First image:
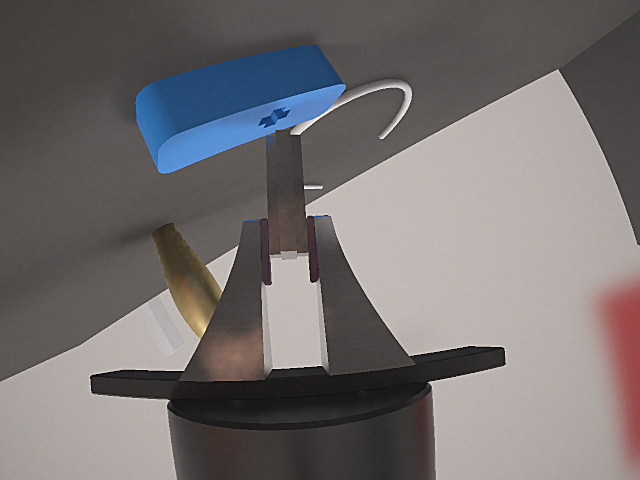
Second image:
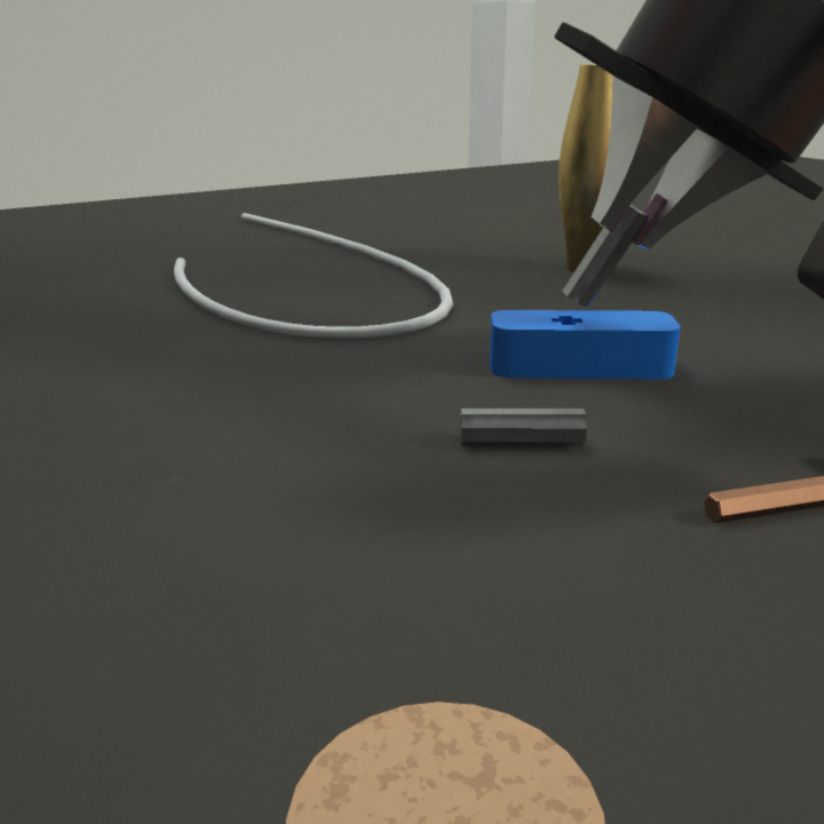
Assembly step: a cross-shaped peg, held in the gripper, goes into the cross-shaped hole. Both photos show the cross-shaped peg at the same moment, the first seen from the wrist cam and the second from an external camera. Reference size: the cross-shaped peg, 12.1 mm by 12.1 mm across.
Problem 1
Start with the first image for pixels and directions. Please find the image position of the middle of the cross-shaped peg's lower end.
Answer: (283, 138)
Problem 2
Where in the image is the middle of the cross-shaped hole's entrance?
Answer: (274, 117)
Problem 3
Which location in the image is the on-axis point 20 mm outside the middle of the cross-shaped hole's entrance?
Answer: (300, 162)
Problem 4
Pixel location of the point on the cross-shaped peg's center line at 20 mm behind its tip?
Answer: (285, 190)
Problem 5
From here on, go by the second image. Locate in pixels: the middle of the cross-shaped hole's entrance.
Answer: (567, 320)
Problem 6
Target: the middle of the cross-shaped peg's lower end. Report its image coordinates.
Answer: (575, 298)
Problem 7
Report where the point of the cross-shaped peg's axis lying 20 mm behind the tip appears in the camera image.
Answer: (603, 257)
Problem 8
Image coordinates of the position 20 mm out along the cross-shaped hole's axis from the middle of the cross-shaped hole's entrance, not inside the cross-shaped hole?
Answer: (570, 273)
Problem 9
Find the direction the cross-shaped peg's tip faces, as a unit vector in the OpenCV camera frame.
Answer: [-0.48, 0.78, 0.40]
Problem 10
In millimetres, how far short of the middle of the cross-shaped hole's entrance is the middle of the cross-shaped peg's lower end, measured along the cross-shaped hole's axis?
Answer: 9.9 mm
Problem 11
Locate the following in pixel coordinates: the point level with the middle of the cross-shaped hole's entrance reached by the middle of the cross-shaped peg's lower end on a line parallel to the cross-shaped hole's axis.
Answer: (573, 321)
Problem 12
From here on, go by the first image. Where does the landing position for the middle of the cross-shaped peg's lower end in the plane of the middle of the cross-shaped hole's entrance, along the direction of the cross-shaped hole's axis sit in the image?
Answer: (270, 116)
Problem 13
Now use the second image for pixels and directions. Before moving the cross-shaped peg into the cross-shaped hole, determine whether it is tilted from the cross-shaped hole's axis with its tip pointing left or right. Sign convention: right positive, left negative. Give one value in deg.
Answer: -29
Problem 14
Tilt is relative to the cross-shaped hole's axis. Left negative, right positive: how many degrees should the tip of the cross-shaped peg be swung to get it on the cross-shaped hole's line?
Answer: 29°
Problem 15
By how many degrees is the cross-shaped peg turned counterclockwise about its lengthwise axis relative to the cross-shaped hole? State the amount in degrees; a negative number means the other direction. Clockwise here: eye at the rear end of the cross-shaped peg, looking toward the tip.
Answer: 20
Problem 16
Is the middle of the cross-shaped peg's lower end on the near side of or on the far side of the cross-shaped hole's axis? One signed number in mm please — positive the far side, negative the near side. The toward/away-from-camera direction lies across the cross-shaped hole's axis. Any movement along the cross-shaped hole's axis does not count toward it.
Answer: -1.6
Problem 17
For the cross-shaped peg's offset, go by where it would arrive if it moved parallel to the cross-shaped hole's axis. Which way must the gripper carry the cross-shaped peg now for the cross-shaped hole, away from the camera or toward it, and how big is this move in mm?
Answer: Away from the camera, 1.6 mm.
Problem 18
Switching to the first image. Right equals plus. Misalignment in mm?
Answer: -1.1 mm
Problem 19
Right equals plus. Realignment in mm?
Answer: 1.1 mm
